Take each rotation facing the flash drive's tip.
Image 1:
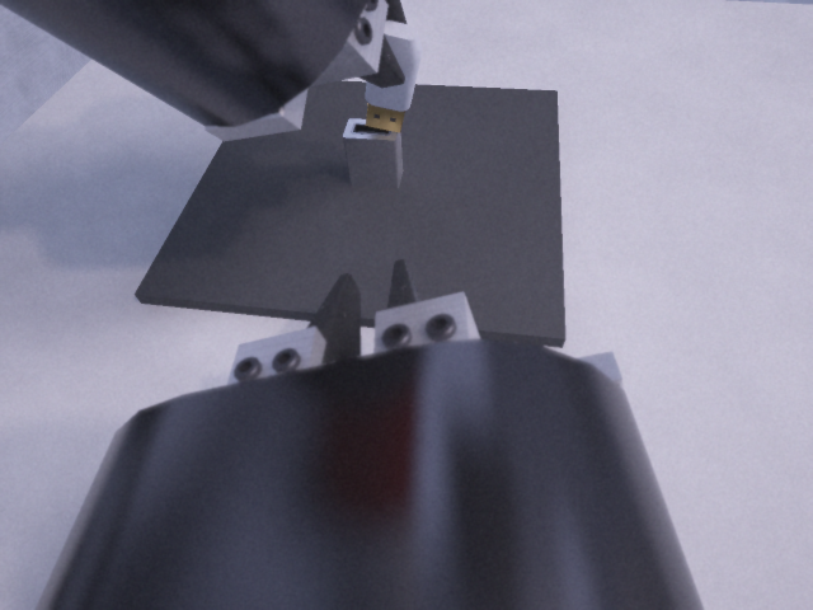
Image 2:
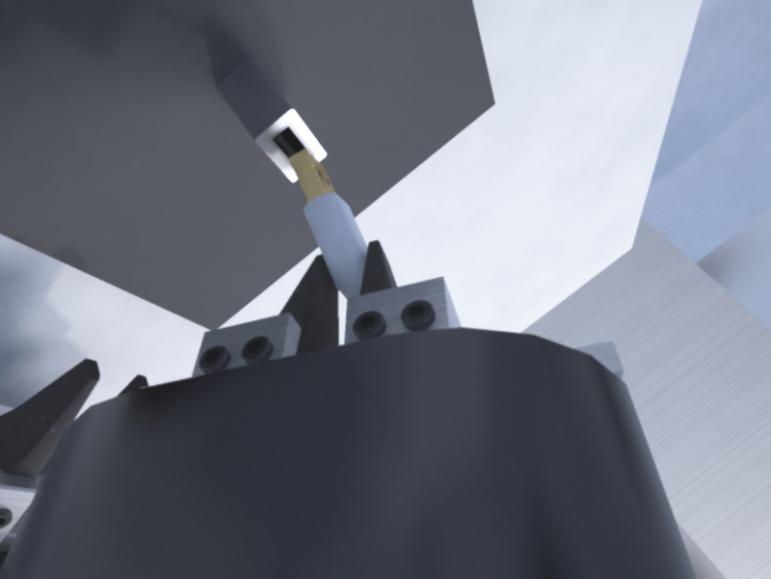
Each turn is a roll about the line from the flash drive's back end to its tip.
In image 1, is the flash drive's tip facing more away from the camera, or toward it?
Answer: away

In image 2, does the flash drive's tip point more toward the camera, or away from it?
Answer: away
